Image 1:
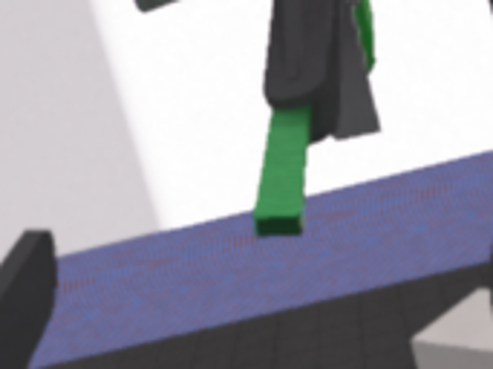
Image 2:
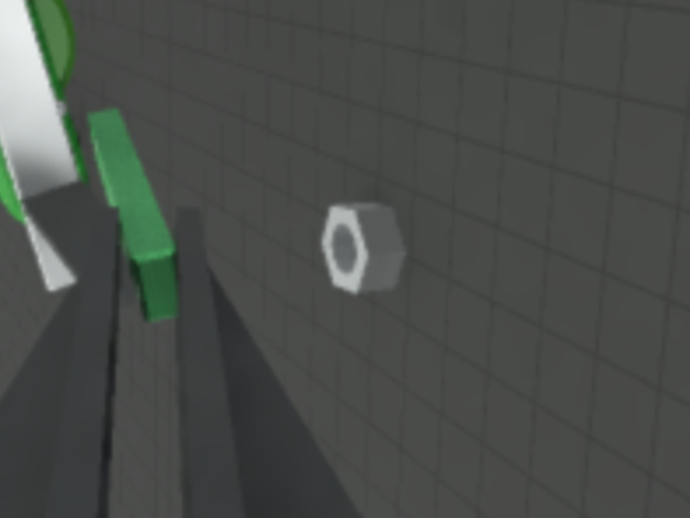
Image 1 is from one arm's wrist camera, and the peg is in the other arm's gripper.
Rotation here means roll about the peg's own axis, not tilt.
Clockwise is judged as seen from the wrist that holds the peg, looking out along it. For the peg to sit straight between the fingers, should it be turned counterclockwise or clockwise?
Clockwise
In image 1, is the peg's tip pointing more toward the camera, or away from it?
Toward
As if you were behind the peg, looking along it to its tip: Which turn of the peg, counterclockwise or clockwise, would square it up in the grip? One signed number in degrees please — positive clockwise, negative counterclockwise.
11
